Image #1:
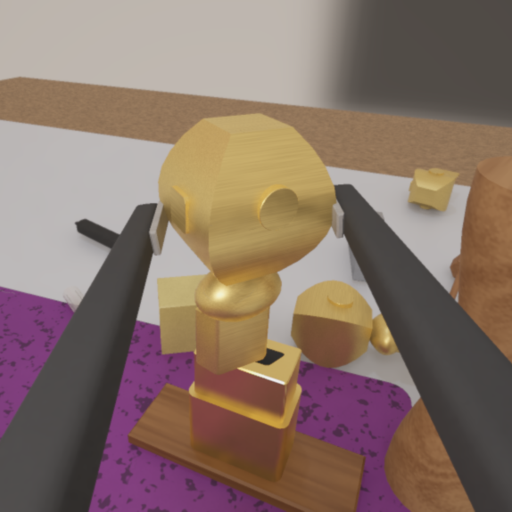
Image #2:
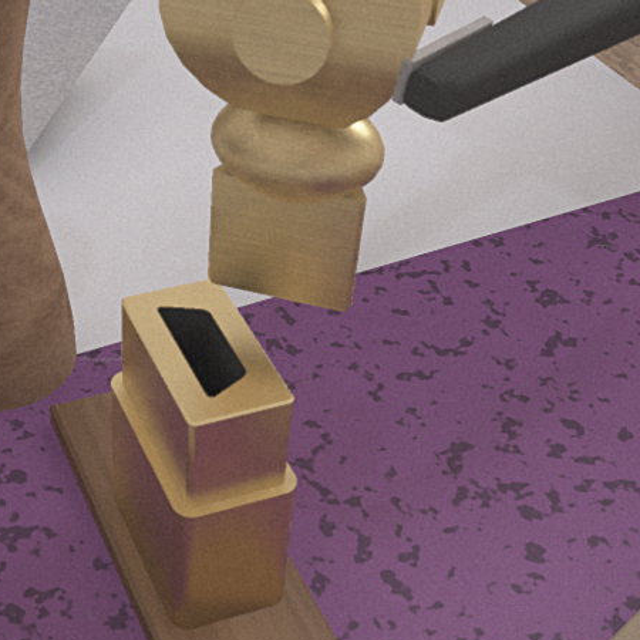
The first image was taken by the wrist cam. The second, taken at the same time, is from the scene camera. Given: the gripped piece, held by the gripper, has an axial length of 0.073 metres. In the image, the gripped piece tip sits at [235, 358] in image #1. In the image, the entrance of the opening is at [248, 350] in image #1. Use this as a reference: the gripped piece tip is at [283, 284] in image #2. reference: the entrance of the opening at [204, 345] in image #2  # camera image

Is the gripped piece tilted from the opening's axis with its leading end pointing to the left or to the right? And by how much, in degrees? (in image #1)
0 degrees
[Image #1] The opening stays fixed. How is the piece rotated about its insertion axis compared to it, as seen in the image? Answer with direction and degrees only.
counterclockwise 51 degrees
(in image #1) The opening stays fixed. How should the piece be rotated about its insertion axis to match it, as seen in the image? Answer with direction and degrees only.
clockwise 51 degrees
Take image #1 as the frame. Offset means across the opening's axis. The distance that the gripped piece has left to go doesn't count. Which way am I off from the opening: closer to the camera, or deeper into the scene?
Closer to the camera.
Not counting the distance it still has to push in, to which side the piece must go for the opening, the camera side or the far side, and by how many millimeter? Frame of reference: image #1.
To the far side, 13.2 mm.
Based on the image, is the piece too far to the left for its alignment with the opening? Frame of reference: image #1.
Yes
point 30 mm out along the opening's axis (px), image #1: [252, 278]
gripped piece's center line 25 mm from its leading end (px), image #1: [238, 292]
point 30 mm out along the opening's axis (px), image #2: [211, 189]
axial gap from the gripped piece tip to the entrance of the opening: 8.5 mm
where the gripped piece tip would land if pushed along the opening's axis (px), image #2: [279, 325]
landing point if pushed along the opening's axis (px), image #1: [234, 378]
